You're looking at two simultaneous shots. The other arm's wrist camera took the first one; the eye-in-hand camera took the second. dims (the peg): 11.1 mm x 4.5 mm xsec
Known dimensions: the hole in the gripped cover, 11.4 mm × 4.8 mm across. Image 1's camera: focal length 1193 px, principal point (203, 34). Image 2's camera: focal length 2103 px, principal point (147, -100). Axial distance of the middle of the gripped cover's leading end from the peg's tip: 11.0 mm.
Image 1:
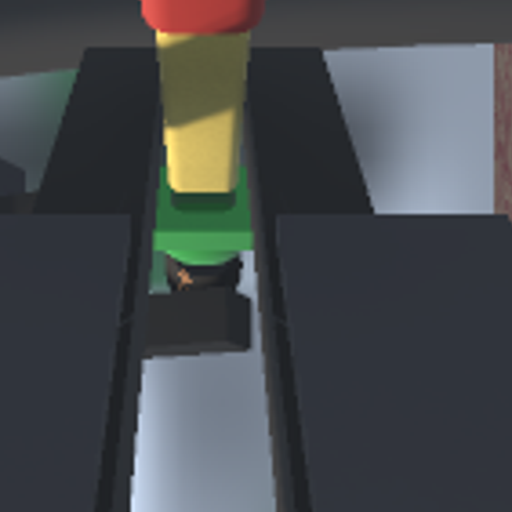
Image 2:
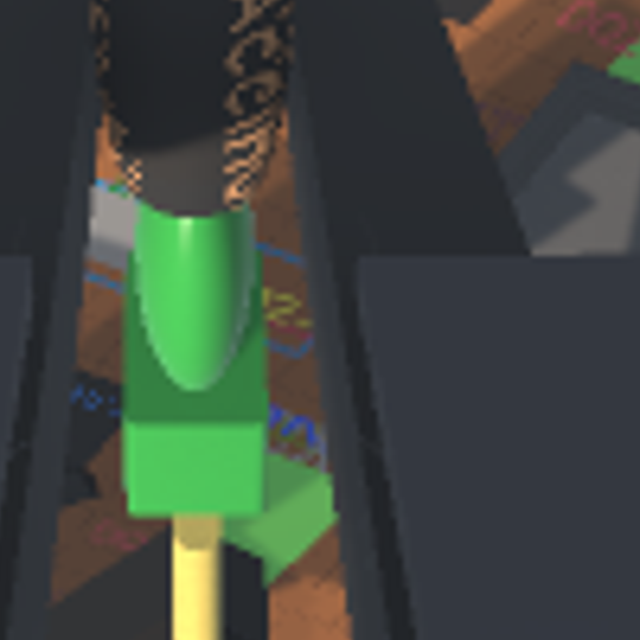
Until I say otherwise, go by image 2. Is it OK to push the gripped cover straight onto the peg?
Yes. It's lined up and straight, so slide it straight on.
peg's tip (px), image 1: (203, 178)
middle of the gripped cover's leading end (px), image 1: (203, 198)
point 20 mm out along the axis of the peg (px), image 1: (203, 212)
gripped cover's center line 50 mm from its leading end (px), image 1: (203, 266)
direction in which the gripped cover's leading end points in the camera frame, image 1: [0.00, -0.41, -0.91]
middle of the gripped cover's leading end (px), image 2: (195, 427)
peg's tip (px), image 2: (196, 498)
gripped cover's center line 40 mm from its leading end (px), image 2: (193, 115)
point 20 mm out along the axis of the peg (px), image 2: (195, 364)
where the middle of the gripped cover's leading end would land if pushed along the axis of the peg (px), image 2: (196, 498)
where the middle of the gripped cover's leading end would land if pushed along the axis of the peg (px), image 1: (203, 178)

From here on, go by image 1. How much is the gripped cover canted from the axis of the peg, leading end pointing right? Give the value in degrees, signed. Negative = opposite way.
0

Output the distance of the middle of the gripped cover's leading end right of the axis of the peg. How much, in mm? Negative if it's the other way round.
0.0
